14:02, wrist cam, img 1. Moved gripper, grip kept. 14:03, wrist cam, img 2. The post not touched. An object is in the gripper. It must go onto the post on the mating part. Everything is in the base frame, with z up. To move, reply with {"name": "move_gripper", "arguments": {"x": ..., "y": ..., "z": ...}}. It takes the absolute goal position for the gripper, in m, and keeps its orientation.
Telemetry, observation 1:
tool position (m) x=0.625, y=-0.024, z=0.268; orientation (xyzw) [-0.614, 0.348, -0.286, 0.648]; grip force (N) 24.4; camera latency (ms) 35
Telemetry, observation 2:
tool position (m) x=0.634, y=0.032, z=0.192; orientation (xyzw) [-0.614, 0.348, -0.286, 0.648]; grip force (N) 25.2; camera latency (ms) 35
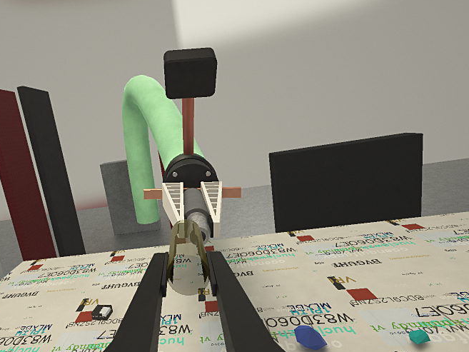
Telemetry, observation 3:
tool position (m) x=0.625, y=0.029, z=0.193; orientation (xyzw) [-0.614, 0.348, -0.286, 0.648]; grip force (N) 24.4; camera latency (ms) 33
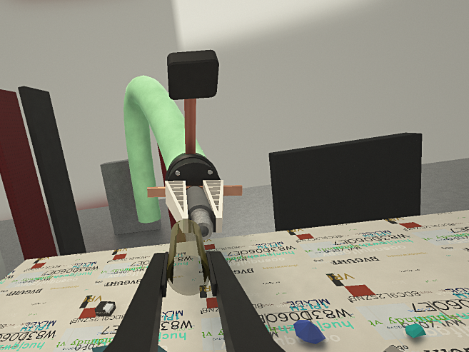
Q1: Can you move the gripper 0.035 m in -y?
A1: {"name": "move_gripper", "arguments": {"x": 0.625, "y": -0.006, "z": 0.193}}

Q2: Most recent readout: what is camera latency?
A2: 33 ms

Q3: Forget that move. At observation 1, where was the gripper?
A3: x=0.625, y=-0.024, z=0.268
